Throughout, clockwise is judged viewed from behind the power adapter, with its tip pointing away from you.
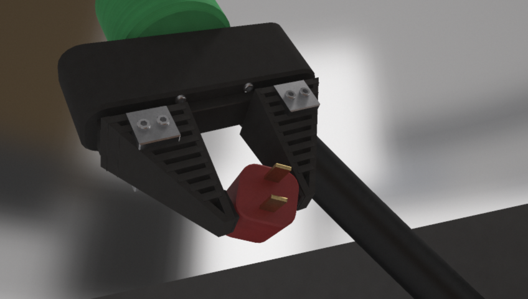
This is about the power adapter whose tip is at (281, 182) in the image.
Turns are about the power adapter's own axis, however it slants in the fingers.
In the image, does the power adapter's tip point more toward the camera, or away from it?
Toward

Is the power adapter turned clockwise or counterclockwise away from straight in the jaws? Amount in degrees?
Counterclockwise, 31°
